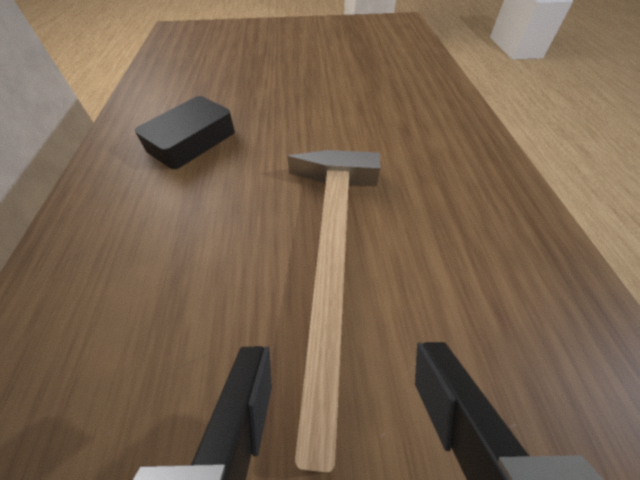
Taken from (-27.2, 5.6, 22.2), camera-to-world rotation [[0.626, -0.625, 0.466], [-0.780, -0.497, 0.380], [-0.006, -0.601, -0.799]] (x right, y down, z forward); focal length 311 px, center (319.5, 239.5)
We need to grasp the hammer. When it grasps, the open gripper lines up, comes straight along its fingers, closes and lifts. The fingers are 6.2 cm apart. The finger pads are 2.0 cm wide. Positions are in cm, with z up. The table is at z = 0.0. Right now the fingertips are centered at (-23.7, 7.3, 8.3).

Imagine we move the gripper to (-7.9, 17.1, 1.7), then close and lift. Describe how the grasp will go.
It's held firmly, and lifts cleanly.

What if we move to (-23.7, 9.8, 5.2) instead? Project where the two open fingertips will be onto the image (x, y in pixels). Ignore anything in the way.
(244, 352) and (359, 349)

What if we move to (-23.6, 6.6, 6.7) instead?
(288, 384) and (421, 381)

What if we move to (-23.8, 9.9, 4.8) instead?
(243, 354) and (356, 351)

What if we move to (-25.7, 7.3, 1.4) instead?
(262, 429) and (369, 426)

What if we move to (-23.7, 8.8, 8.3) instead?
(245, 344) and (384, 340)

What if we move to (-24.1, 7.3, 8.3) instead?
(262, 374) and (409, 371)

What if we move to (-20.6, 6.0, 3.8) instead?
(335, 360) and (442, 358)
